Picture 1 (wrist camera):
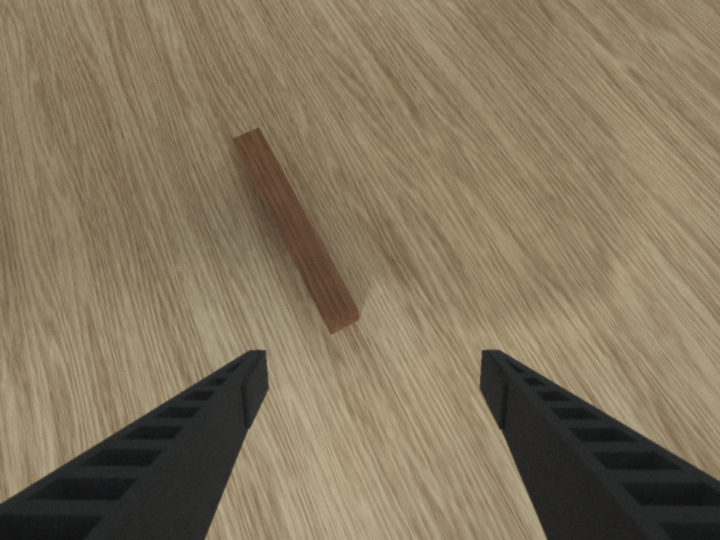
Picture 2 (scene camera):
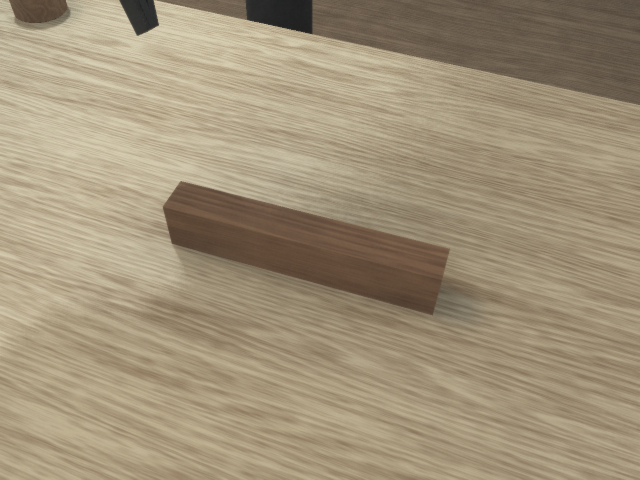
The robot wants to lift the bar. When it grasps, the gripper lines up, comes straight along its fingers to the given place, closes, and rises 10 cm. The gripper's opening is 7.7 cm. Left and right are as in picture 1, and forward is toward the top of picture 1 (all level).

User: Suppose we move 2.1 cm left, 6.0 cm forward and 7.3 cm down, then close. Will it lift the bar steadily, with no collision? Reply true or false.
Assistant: true

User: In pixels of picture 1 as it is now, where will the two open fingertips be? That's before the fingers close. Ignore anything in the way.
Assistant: (270, 281) and (401, 280)

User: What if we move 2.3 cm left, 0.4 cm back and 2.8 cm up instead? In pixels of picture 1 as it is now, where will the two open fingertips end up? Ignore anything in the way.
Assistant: (168, 371) and (427, 371)

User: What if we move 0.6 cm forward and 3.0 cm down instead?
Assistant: (285, 363) and (462, 363)

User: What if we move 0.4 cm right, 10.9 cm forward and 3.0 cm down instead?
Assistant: (305, 166) and (451, 163)

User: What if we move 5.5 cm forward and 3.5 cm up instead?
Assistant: (255, 186) and (488, 183)
